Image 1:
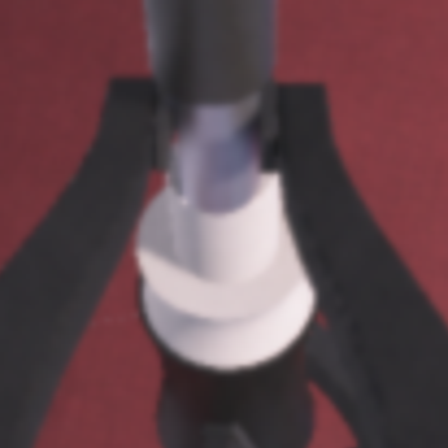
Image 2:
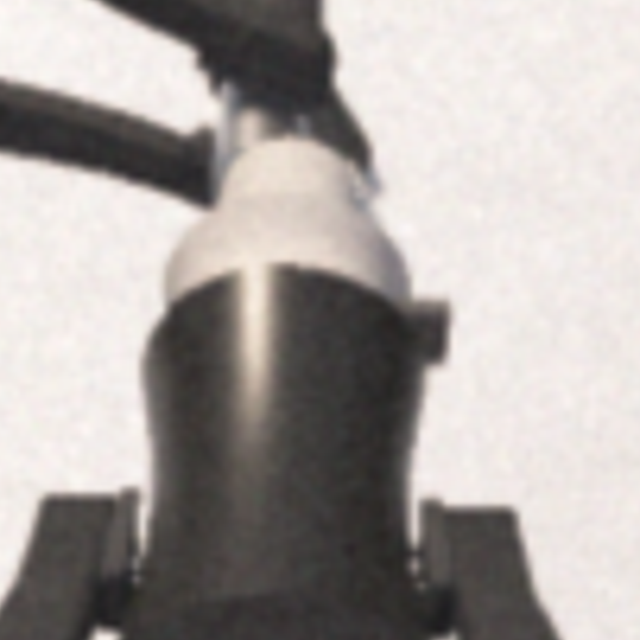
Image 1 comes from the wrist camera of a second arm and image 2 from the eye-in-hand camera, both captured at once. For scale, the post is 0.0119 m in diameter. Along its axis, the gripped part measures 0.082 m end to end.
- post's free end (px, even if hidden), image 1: x=220, y=184
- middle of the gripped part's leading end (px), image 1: x=222, y=163
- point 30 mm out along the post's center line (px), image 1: x=226, y=291
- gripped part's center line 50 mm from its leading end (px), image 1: x=231, y=331
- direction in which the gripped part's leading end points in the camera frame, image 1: [-0.01, -0.72, -0.70]
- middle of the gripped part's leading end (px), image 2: x=290, y=195
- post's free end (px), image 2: x=258, y=191
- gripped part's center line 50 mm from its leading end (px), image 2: x=281, y=472
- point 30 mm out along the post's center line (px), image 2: x=249, y=344
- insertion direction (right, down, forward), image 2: [-0.01, -0.61, 0.79]
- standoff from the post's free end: 0 mm
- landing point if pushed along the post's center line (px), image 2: x=290, y=195
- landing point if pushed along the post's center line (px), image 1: x=222, y=162
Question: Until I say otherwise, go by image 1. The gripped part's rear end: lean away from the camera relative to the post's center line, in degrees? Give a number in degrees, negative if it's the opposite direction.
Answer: 0.0
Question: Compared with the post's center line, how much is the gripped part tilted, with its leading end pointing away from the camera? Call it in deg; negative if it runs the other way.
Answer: 0.0
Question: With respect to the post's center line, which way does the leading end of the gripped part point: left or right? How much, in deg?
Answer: 0.0°
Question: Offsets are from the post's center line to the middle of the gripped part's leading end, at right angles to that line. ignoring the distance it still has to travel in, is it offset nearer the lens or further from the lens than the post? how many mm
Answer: further from the lens, 4 mm
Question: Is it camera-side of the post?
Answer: No.
